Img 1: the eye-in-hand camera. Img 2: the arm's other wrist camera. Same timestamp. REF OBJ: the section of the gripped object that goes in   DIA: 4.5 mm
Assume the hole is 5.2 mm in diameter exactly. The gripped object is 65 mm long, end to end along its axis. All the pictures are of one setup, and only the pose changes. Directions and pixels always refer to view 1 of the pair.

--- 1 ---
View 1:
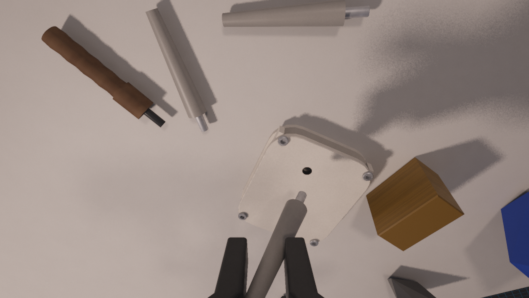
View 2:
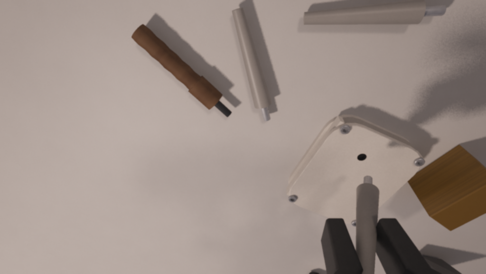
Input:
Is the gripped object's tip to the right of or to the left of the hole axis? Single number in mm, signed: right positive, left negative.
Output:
-2.7
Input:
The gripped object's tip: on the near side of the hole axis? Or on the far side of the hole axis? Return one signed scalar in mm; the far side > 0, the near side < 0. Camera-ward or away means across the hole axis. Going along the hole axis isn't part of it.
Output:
-1.6

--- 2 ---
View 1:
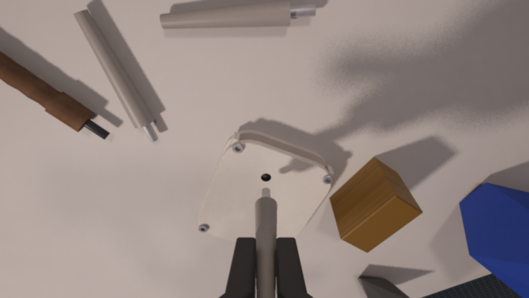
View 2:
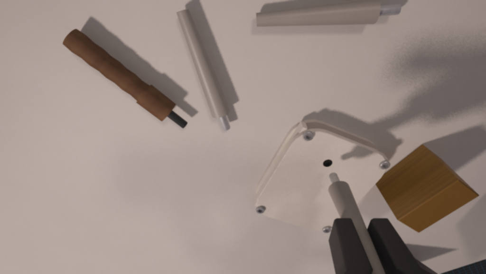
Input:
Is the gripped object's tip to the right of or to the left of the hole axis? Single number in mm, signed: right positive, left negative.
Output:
0.0
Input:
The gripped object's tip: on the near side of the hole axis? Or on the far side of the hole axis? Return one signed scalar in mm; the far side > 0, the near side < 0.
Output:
0.0
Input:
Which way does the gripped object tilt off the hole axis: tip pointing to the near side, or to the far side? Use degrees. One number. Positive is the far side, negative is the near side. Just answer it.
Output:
0

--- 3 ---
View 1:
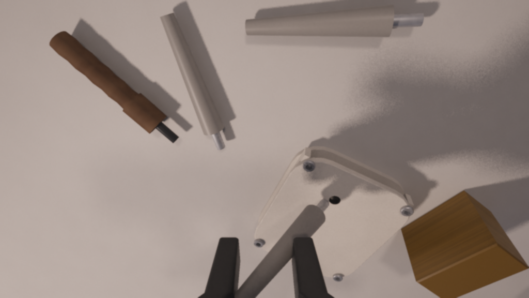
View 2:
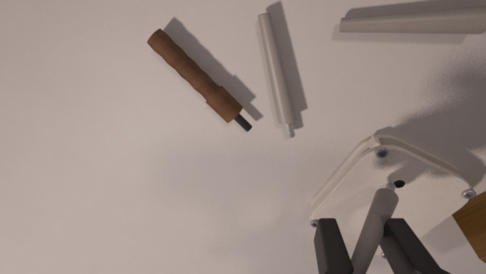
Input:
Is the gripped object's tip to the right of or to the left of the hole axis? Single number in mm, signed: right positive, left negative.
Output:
-4.6
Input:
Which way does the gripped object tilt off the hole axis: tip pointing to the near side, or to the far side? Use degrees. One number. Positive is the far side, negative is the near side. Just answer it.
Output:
+5
